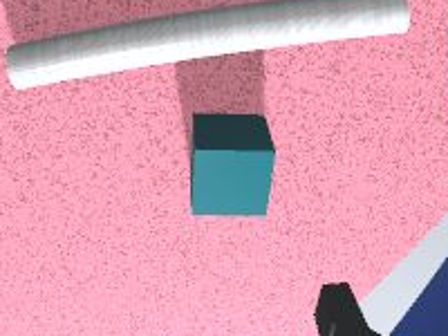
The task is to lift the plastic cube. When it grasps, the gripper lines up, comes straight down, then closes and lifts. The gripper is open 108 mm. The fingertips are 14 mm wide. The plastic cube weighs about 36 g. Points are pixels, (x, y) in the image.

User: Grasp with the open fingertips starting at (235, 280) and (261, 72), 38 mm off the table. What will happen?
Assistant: The fingers miss it, and close on air.
